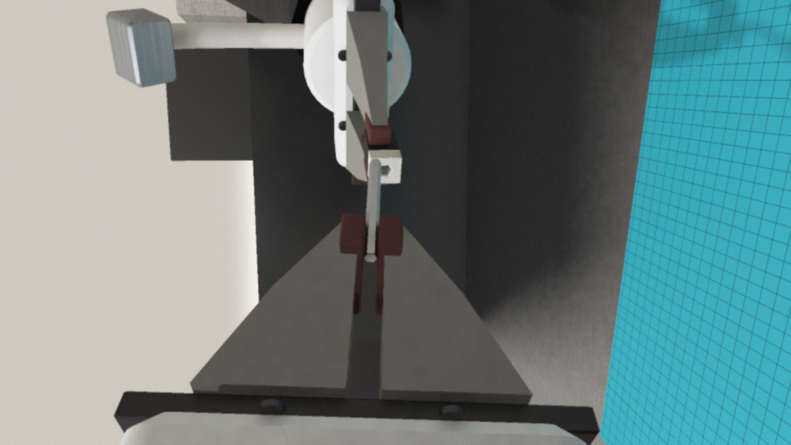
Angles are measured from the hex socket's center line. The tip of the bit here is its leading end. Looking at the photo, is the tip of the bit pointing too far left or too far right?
It's pointing too far right.

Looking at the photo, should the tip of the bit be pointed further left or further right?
It should be pointed further left.

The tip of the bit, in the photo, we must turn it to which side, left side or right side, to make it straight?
left

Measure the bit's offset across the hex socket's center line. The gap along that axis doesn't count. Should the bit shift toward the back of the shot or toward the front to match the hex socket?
Toward the back

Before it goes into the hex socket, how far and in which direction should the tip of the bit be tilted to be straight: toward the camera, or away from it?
4.3° away from the camera

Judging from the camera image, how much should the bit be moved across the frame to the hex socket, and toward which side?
2.8 mm toward the right
